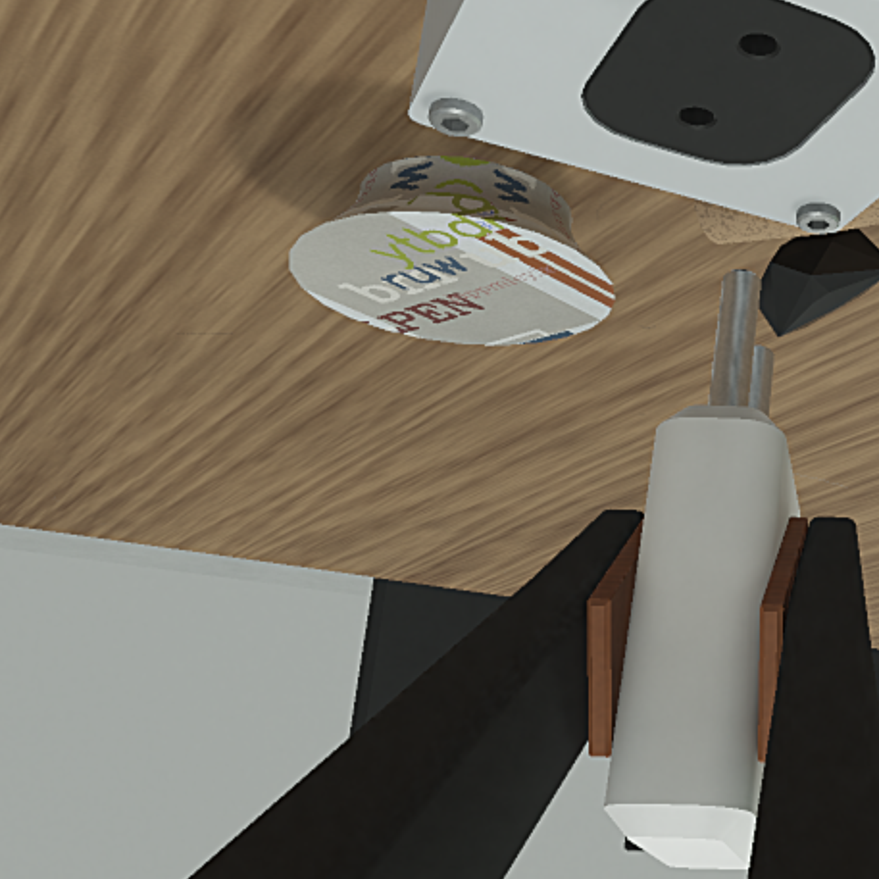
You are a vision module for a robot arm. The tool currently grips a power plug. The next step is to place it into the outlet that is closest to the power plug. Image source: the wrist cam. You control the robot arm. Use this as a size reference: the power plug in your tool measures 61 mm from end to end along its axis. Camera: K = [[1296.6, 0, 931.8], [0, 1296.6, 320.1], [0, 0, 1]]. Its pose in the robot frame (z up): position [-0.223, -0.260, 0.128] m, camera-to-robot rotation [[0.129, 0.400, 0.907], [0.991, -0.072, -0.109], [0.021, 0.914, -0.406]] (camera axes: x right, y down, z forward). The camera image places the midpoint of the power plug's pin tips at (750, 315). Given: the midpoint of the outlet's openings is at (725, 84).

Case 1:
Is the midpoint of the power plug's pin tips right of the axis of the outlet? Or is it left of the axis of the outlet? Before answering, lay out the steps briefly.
Leading end at (750, 315), outlet at (725, 84)
Gap along the axis ≈ 32.2 mm
Pushed straight in, it lands at (759, 92)
Its miss has a component of 33.6 px right
Scale that way ≈ 7.73 px/mm
Offset = 33.6 / 7.73 = 4.3 mm
So: right
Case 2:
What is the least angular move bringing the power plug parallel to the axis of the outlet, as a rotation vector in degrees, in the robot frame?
[-2, 5, 0]
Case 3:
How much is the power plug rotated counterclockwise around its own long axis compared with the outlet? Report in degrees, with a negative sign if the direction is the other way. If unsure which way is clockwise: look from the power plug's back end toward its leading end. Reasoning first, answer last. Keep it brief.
Across its leading end, its midline runs from (733, 315) to (767, 316)
Matched to the outlet, that would run from (734, 310) to (765, 320)
So it's rolled about 32° counterclockwise
So: 32
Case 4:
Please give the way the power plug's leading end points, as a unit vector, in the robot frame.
[0.08, 0.04, -1.00]
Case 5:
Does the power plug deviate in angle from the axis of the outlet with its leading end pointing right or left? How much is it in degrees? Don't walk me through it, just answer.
right, 3 degrees
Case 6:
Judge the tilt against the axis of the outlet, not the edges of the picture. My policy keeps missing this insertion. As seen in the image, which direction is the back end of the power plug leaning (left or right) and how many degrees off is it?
Left, 3 degrees
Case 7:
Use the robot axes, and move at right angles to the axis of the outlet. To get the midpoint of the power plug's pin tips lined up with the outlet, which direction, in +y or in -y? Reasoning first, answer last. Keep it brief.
Move right ≈ -4.3 mm, along [0.28, 0.96, 0.00]
Move away from the camera ≈ -1.3 mm, along [0.96, -0.28, 0.00]
y: -4.3 × 0.96 + -1.3 × -0.28 = -3.8 mm
So: -y
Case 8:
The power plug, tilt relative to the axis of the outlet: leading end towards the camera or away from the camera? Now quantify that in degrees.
away, 4 degrees
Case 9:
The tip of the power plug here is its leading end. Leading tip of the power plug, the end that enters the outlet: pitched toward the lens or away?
Away
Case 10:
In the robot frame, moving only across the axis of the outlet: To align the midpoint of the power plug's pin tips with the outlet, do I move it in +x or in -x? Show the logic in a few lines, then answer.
Move right ≈ -4.3 mm, along [0.28, 0.96, 0.00]
Move away from the camera ≈ -1.3 mm, along [0.96, -0.28, 0.00]
x: -4.3 × 0.28 + -1.3 × 0.96 = -2.5 mm
So: -x
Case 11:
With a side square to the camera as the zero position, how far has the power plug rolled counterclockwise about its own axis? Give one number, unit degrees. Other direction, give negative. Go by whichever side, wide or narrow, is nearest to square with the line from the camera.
8
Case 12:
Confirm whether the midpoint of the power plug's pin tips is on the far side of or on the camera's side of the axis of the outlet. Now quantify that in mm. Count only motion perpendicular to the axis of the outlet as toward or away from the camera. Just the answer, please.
far side, 1.3 mm
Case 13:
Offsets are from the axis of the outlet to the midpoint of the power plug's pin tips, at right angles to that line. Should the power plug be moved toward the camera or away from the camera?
toward the camera
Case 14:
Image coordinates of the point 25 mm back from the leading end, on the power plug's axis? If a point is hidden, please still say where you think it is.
(729, 511)
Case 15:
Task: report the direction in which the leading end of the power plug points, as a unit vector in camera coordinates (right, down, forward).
[0.03, -0.88, 0.47]
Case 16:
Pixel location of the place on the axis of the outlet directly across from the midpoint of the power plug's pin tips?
(714, 309)
